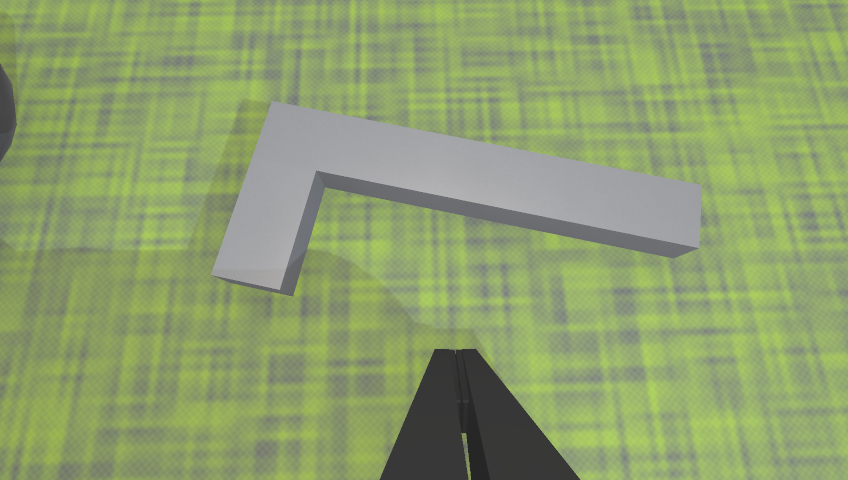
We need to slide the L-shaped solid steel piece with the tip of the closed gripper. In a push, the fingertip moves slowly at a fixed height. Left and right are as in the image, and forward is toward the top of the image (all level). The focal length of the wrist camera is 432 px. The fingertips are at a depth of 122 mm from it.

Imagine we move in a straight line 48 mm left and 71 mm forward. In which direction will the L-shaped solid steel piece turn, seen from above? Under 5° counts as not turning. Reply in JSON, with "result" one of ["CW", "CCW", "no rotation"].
{"result": "CW"}

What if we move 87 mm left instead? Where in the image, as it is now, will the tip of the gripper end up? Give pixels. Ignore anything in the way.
[143, 363]

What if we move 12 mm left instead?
[410, 363]

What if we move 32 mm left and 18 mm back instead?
[336, 431]
